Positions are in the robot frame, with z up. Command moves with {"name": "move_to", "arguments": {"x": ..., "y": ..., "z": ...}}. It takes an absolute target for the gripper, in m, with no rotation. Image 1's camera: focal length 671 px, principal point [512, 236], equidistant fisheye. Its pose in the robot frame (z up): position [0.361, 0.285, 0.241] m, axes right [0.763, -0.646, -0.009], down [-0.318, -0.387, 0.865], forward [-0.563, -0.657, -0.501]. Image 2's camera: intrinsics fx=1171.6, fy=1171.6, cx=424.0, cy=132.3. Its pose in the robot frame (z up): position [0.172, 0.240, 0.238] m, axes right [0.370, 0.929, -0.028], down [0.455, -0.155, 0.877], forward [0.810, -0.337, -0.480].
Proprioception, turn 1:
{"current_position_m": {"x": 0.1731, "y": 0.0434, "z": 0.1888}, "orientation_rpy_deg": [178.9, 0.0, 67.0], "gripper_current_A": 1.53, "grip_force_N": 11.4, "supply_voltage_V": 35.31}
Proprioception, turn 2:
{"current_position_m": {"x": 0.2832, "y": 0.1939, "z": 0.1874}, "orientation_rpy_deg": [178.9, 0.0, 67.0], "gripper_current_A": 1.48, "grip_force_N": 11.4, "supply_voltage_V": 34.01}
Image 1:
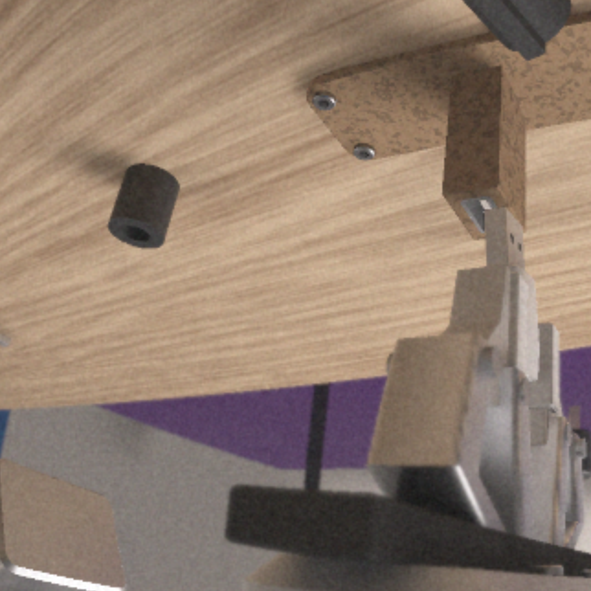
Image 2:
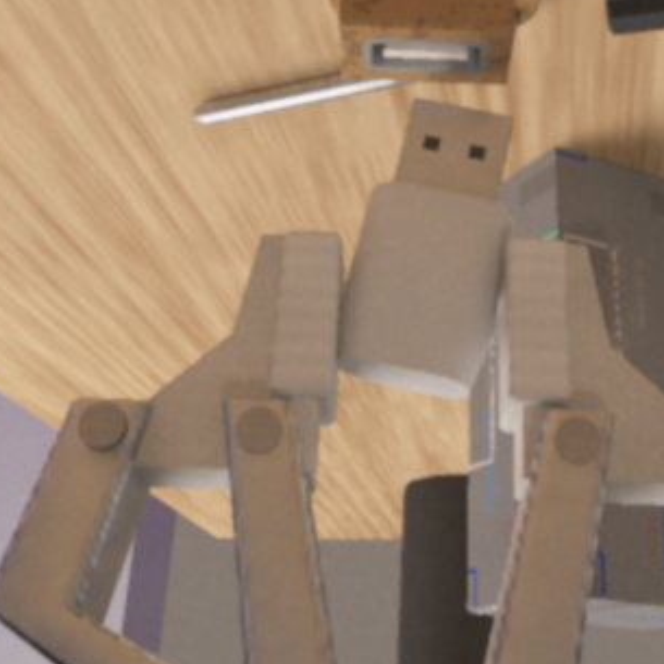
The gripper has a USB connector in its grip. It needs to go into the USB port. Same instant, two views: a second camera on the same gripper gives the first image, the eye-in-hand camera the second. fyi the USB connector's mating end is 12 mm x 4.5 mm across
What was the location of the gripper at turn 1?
{"x": 0.1731, "y": 0.0434, "z": 0.1888}

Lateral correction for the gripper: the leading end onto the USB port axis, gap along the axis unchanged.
{"name": "move_to", "arguments": {"x": 0.2762, "y": 0.1918, "z": 0.1874}}

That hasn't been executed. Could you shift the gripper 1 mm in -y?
{"name": "move_to", "arguments": {"x": 0.2832, "y": 0.1929, "z": 0.1874}}
